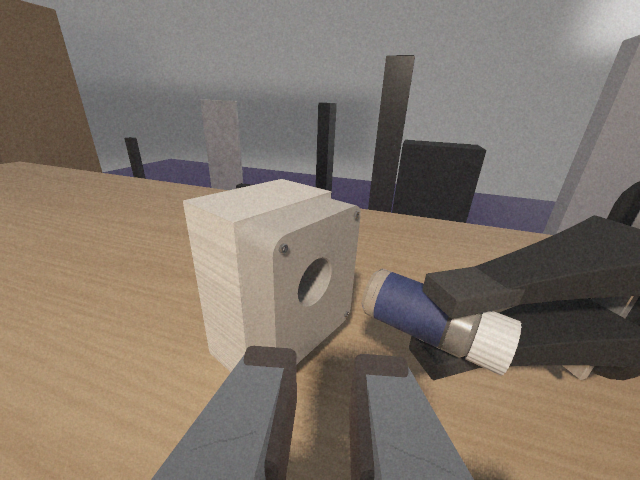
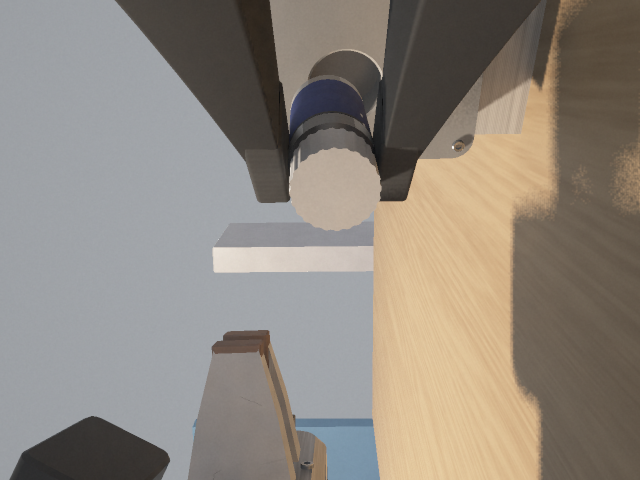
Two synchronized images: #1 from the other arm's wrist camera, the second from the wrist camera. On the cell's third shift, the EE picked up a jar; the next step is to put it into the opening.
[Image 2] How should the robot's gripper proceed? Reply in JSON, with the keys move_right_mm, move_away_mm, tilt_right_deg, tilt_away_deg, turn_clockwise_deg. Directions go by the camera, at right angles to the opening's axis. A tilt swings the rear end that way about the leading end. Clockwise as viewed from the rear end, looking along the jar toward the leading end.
{"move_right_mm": 6.2, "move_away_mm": 5.0, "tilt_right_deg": -2, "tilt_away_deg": 5, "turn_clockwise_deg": 0}
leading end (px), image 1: (370, 289)
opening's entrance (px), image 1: (315, 282)
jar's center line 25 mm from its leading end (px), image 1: (425, 312)
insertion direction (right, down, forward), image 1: [-0.78, -0.30, 0.56]
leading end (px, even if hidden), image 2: (326, 108)
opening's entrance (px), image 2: (345, 87)
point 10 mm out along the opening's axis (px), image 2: (346, 99)
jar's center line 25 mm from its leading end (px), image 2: (330, 140)
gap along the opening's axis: 28.3 mm
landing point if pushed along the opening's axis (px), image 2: (327, 74)
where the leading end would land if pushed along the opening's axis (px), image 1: (322, 267)
